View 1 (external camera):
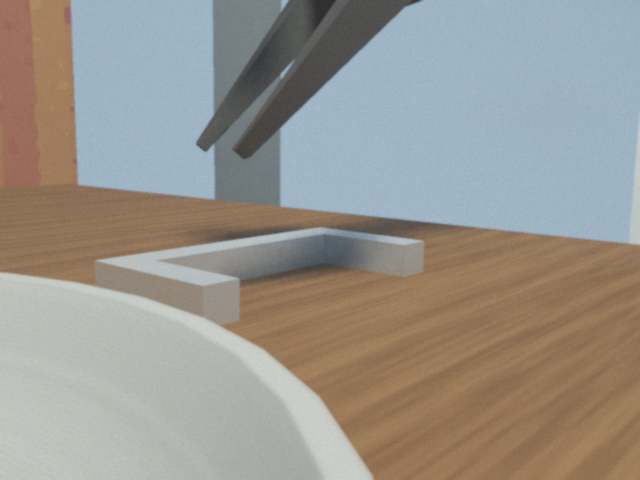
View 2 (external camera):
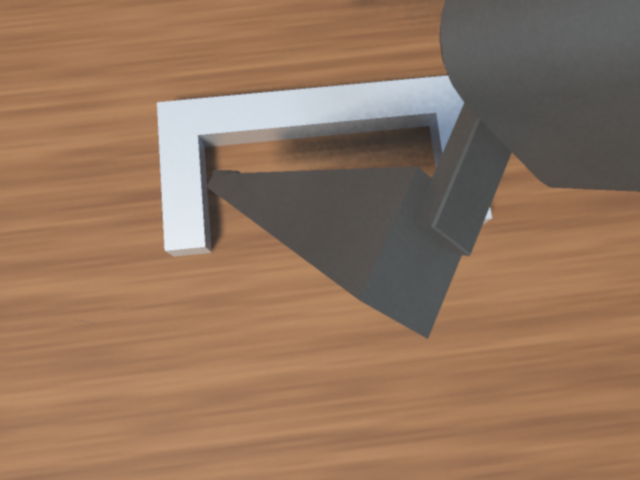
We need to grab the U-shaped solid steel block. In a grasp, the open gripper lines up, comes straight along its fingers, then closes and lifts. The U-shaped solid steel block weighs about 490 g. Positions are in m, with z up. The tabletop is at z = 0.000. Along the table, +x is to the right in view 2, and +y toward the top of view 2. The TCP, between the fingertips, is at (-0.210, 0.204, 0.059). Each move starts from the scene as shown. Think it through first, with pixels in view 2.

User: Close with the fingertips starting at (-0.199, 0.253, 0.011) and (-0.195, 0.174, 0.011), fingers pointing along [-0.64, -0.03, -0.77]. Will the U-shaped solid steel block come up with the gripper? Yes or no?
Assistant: Open fingertips: (301, 28) and (309, 193)
Their height above the table: 0.011 m
Way in: clear.
The fingers overlap it by 0.008 m from their tips.
Width at the pads: 0.017 m
Once gripped, the pads press on it head-on.
Weight: about 490 g
Center of mass: (318, 141)
The pads can hold that.
Answer: Yes

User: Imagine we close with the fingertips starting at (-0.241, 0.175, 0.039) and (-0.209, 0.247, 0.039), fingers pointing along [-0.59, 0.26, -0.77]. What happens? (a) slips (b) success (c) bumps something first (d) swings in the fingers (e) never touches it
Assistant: Open fingertips: (190, 172) and (276, 5)
Their height above the table: 0.039 m
Way in: clear.
Between the pads: nothing. They close 0.028 m short of it.
Answer: e

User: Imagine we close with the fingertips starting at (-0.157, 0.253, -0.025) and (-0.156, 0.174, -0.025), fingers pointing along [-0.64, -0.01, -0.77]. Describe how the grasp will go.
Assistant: Open fingertips: (382, 67) and (388, 212)
Their height above the table: -0.025 m
Way in: a finger hits the U-shaped solid steel block at (487, 194).
Answer: A finger hits the U-shaped solid steel block on the way in.
